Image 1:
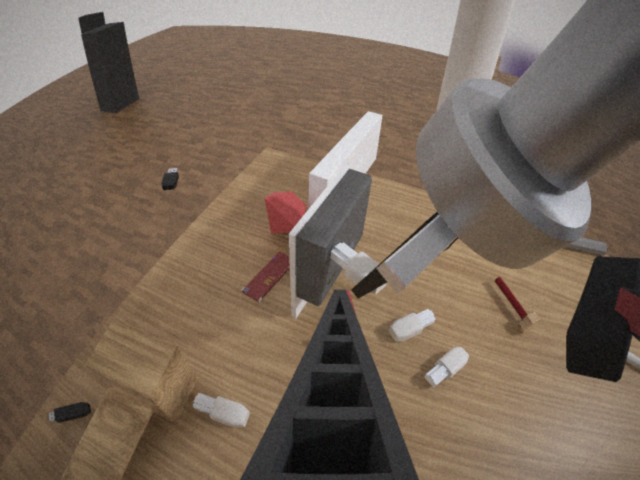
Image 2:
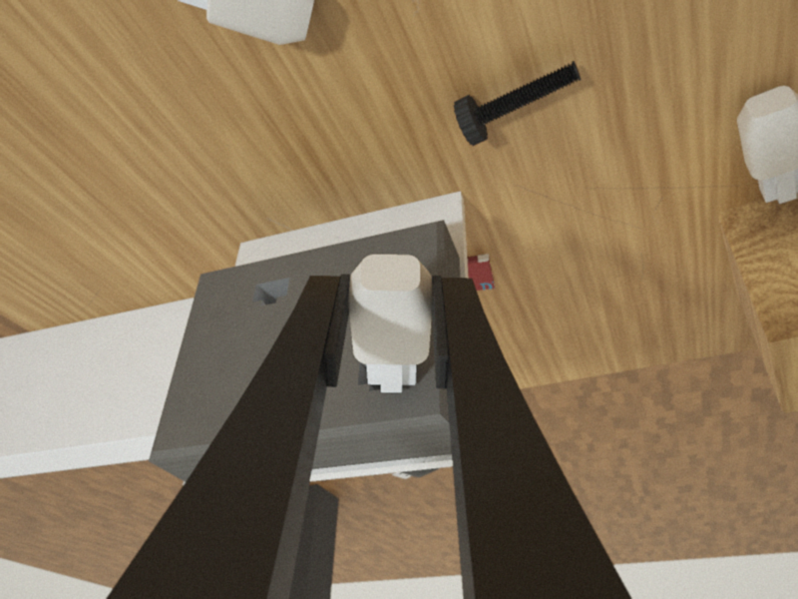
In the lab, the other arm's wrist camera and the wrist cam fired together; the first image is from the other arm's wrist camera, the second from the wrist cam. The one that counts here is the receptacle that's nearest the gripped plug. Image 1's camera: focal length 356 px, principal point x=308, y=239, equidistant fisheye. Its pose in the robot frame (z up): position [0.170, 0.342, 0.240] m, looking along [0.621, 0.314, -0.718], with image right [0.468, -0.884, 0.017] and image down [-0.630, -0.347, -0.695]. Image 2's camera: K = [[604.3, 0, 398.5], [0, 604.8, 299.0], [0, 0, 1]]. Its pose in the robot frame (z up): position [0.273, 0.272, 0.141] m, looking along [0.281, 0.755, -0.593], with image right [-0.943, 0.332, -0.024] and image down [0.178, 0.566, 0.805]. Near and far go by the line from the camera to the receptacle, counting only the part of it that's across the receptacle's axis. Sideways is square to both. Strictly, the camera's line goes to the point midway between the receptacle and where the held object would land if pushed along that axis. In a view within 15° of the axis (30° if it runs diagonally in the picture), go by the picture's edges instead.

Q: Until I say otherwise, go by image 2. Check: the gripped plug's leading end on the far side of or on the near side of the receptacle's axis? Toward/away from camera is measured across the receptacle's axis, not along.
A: near side

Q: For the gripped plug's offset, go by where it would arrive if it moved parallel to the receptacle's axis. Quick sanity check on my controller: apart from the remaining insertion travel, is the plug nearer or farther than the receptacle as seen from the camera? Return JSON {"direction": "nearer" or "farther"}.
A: {"direction": "nearer"}

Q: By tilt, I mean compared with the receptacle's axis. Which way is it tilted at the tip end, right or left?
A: left

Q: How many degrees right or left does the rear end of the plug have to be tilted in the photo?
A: 17° left.

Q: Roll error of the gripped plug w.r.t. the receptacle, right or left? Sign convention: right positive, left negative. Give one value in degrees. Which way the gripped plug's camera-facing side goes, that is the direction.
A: +1
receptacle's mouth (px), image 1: x=335, y=247
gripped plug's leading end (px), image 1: x=336, y=250
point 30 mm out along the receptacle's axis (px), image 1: x=375, y=263
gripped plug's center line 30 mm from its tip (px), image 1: x=370, y=276
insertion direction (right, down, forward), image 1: [-0.88, -0.35, 0.31]
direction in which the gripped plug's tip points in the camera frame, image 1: [-0.68, -0.55, 0.49]
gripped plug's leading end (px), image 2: x=392, y=373
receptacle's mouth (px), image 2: x=379, y=370
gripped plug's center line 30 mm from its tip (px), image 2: x=390, y=301
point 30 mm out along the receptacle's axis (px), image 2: x=331, y=306
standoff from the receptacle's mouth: 3.1 mm
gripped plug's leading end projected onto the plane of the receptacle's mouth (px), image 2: x=396, y=379
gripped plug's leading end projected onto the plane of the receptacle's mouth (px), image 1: x=332, y=248

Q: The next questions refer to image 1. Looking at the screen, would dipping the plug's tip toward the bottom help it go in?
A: Yes

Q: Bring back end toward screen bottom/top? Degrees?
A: Toward screen top, 15°

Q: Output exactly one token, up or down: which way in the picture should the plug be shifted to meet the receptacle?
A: up

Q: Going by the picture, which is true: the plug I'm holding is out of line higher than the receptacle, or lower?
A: lower

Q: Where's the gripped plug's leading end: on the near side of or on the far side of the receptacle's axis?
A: near side
